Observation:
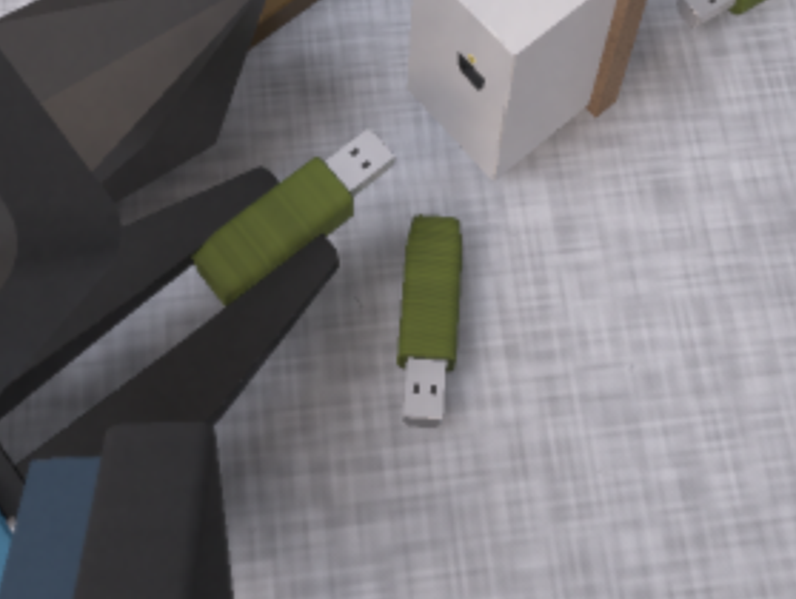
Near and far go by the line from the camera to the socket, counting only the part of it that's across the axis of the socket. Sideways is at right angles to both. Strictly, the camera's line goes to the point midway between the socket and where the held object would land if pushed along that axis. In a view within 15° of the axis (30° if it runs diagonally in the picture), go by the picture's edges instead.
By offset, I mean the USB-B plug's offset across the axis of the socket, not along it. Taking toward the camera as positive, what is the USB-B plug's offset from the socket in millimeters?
3 mm
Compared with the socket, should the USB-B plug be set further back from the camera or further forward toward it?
Further back
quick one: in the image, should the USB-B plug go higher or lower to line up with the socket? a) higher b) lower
a
